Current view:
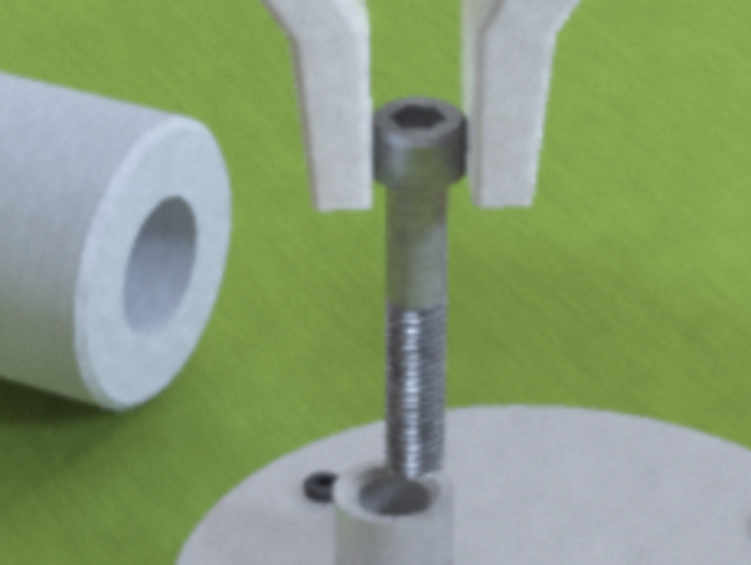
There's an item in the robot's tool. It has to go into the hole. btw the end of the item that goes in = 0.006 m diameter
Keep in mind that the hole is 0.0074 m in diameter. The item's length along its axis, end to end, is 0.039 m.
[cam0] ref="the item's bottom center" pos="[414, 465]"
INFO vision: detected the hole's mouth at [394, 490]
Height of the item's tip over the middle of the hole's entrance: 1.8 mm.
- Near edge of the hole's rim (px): [394, 511]
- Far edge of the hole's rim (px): [394, 469]
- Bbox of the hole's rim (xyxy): [356, 469, 432, 511]
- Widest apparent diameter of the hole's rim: 76 px
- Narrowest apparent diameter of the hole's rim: 42 px
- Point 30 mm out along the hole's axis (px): [395, 226]
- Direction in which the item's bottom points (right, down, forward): [0.08, 0.84, 0.54]
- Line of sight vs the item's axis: 56 deg
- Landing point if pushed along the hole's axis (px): [414, 479]

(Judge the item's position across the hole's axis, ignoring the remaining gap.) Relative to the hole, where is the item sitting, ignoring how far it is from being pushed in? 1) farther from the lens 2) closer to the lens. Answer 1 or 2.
1
